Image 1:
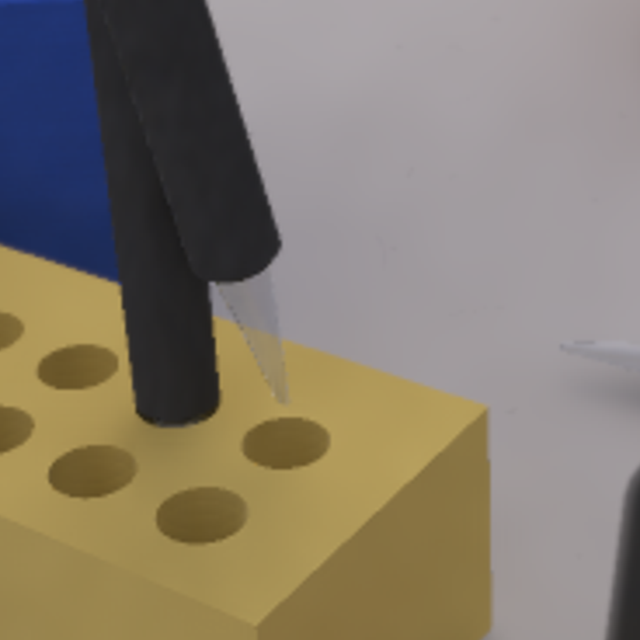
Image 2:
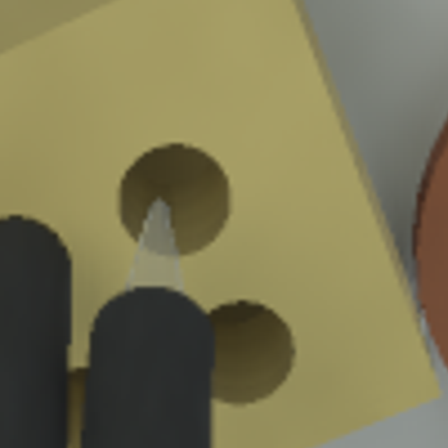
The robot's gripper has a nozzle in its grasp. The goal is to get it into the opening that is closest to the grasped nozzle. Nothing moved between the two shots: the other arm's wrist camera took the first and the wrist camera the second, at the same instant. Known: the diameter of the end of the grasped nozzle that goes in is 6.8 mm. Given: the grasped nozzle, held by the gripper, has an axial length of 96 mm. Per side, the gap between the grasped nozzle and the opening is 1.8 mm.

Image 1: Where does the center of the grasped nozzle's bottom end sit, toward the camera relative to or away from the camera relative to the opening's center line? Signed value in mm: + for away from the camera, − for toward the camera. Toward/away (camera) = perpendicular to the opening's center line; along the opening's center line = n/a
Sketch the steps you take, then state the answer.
Image 1: tip at [284, 402], opening at [286, 442]
Image 2: tip at [159, 206], opening at [174, 201]
Let g be the gap along the axis, d the offset away from image 1's camera, and s the offset to the right in image 1
s ≈ 0.2 mm
In image 1 it looks 4.6 mm out along the axis: 0.82 g + 0.58 d = 4.6
In image 2 it looks -1.4 mm across the axis (right is positive): -0.83 d + 0.55 s = -1.4
Solving: g = 4.3 mm, d = 1.8 mm
Answer: 1.8
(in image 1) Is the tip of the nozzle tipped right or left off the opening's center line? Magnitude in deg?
right, 11 deg
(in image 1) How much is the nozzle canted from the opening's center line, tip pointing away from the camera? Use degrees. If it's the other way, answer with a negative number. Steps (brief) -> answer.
If it were straight, the nozzle would be seen about 56° from end-on
It's seen about 54° from end-on
Its rear end leans 56 - 54 = 2° toward the camera, so its tip points away from the camera
Answer: 2
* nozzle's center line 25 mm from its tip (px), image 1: [225, 222]
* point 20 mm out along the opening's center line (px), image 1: [274, 293]
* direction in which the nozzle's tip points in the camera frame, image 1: [0.28, 0.79, 0.54]
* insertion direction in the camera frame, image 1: [0.09, 0.85, 0.52]
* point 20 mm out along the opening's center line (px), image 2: [181, 283]
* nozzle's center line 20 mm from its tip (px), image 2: [152, 334]
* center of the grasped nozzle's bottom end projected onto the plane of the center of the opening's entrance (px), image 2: [157, 189]
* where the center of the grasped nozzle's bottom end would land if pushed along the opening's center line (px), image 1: [287, 433]
